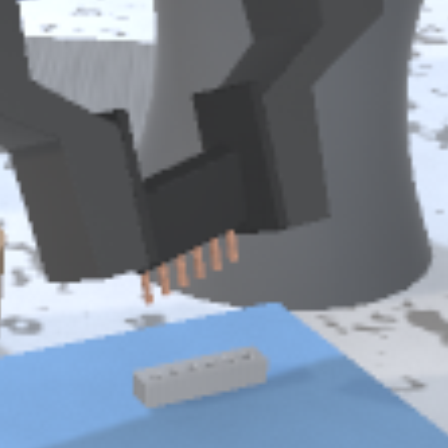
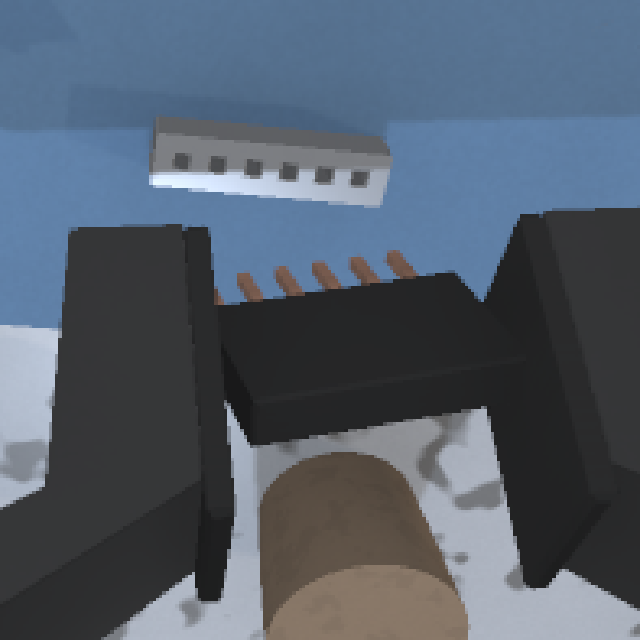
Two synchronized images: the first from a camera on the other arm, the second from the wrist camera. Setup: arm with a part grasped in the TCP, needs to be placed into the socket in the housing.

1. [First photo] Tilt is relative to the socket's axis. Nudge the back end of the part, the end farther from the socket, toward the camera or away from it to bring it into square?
Away from it
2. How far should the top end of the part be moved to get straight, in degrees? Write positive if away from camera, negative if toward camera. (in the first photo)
+7°
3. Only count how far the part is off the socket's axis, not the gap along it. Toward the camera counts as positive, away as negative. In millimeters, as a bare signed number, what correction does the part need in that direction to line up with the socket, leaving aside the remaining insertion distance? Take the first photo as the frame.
1.6
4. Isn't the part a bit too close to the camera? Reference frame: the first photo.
No
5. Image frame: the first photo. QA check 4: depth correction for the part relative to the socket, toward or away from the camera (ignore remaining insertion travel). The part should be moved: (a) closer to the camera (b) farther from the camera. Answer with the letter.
a
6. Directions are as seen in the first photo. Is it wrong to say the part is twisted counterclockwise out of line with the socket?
No
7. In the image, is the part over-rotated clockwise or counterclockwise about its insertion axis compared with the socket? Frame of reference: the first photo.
counterclockwise
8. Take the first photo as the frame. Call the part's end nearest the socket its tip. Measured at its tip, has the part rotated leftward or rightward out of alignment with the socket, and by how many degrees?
Rightward, 10°
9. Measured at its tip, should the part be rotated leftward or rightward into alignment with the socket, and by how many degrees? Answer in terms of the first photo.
Leftward, 10°
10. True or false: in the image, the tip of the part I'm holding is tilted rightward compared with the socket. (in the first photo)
True
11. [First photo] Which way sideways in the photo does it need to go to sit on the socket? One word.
right
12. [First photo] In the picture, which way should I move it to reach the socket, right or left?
right
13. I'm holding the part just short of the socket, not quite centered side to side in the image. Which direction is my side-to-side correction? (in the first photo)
Rightward.
